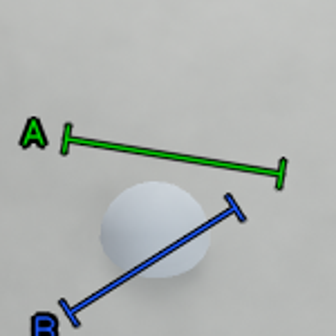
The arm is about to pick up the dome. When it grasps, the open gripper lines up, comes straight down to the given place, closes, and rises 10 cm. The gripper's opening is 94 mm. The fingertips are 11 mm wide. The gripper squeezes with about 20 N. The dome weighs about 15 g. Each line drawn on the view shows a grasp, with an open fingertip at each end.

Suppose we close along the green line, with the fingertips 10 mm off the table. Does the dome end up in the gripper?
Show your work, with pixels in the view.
Open fingertips: (66, 139) and (281, 174)
Way in: clear.
Between the pads: nothing. They close 12 mm to the side of it.
Answer: No
